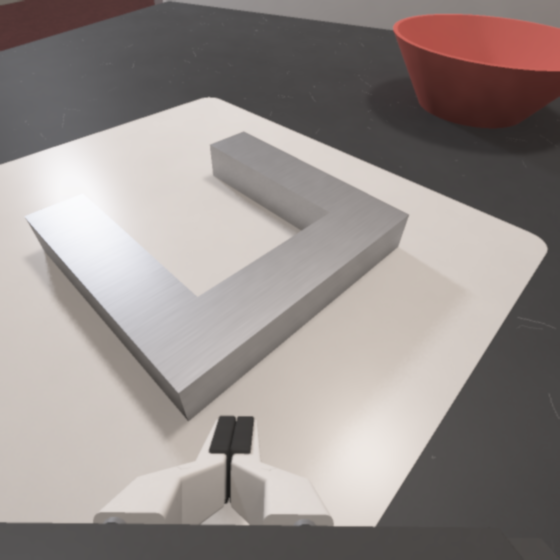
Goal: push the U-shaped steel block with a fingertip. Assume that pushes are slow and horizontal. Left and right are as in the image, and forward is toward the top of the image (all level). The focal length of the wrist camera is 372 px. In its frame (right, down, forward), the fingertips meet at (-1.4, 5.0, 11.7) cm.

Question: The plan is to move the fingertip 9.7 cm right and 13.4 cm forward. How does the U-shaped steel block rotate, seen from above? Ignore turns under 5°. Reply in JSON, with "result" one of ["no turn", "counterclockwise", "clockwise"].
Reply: {"result": "no turn"}
